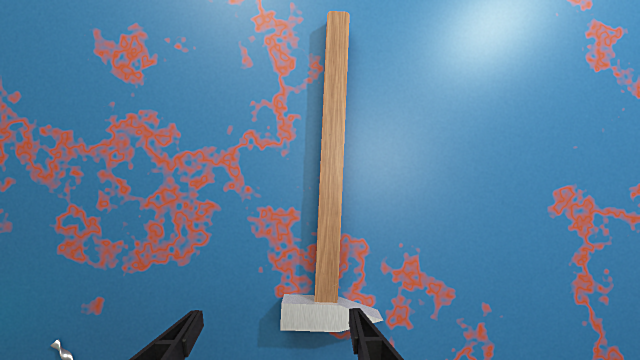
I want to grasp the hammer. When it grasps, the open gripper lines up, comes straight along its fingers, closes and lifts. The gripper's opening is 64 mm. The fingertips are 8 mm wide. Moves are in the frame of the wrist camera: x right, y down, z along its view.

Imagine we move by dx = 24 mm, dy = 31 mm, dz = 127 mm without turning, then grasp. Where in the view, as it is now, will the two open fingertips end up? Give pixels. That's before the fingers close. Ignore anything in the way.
(288, 285) and (361, 284)

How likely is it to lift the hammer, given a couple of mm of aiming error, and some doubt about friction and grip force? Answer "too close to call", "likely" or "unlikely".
likely
